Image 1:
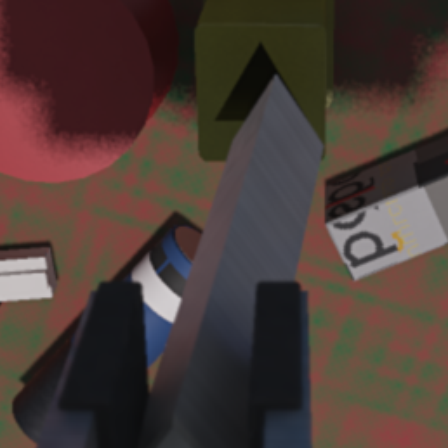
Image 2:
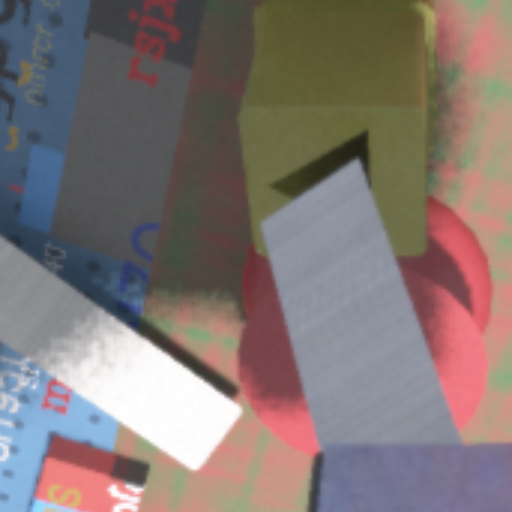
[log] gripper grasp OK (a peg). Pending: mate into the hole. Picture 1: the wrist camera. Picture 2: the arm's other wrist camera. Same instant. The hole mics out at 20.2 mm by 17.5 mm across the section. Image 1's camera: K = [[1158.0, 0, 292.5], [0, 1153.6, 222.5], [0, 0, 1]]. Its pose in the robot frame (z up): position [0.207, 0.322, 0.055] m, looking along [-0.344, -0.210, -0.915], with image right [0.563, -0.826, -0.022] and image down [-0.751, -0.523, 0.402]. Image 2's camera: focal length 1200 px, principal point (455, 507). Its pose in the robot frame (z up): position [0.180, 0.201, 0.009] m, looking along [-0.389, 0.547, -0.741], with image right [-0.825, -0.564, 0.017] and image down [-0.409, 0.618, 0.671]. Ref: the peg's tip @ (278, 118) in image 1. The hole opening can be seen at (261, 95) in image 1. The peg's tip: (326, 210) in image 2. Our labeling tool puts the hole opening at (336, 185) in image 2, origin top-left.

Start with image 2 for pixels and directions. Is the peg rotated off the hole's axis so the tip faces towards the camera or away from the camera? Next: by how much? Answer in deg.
Towards, 4 degrees
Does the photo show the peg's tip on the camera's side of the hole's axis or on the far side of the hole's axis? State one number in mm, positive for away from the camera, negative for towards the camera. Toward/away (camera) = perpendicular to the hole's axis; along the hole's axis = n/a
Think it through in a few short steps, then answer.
Image 2: tip at (326, 210), hole at (336, 185)
Image 1: tip at (278, 118), hole at (261, 95)
Let g be the gap along the axis, d the offset away from image 2's camera, and s the offset to the right in image 2
s ≈ -1.1 mm
In image 2 it looks 3.9 mm out along the axis: 0.46 g + 0.89 d = 3.9
In image 1 it looks 4.0 mm across the axis (right is positive): -1.0 d - 0.02 s = 4.0
Solving: g = 16.2 mm, d = -4.0 mm
Answer: -4.0
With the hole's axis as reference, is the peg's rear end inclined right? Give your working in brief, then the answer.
Tip at (326, 210)
30 mm back along its center line: (366, 334)
If it were straight, that would be at (313, 317)
The difference has a component of 55.1 px right
At about 7.2 px/mm, that's 55.1 / 7.2 = 7.7 mm
Its rear end leans asin(7.7 / 30) = 15° that way, so its tip points left
Answer: Yes
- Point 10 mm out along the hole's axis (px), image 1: (258, 110)
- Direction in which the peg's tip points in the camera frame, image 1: [0.14, -0.60, 0.78]
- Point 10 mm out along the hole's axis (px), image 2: (332, 215)
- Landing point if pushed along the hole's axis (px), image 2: (332, 163)
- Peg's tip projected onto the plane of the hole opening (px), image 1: (280, 93)
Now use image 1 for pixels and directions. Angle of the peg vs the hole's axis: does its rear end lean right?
No
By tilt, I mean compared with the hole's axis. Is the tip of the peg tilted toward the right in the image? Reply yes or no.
yes
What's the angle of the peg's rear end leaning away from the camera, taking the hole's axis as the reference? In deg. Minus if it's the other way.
15
